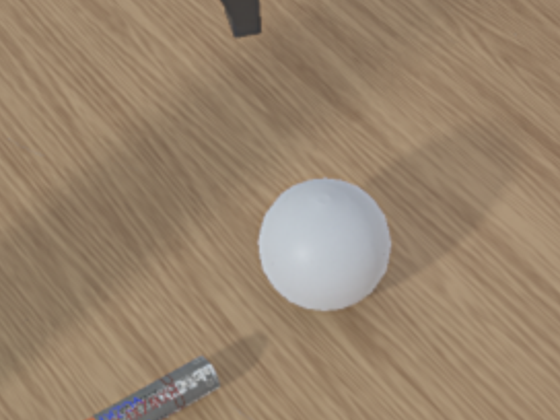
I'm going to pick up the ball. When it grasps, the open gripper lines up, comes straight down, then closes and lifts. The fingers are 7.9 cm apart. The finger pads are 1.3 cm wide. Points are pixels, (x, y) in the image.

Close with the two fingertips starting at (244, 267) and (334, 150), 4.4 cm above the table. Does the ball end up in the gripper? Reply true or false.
false
